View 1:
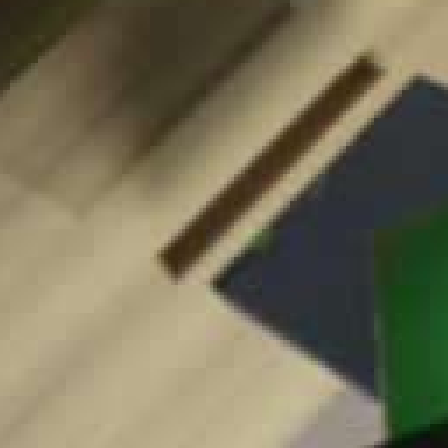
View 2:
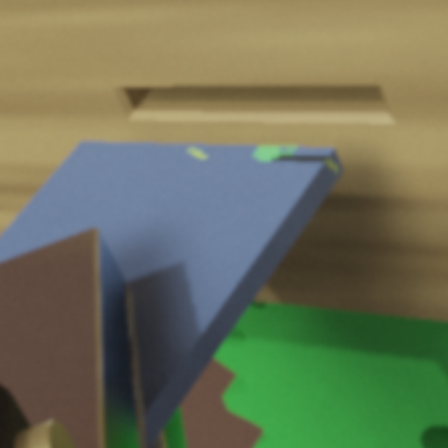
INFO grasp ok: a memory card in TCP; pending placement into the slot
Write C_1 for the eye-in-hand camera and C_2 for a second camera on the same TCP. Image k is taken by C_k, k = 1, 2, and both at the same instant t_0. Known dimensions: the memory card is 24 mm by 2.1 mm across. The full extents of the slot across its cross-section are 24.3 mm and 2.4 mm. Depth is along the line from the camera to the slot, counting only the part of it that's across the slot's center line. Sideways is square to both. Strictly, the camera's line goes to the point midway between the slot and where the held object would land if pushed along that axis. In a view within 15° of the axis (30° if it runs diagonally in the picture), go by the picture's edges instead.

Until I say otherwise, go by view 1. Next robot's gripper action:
It's lined up and straight, so guide it straight in.
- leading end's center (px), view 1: (319, 184)
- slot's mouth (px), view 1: (274, 161)
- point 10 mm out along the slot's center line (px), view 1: (346, 200)
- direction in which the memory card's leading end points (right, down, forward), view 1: [-0.51, -0.17, 0.84]
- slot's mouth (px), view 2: (244, 103)
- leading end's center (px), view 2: (205, 153)
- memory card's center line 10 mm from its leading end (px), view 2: (139, 238)
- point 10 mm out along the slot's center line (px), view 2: (182, 184)
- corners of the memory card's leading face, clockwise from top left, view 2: (82, 139), (336, 145), (345, 168), (92, 159)
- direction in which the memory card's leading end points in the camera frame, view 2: [0.55, -0.65, 0.53]
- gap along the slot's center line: 6 mm
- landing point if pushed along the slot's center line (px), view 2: (243, 104)
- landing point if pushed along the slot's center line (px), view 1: (275, 160)
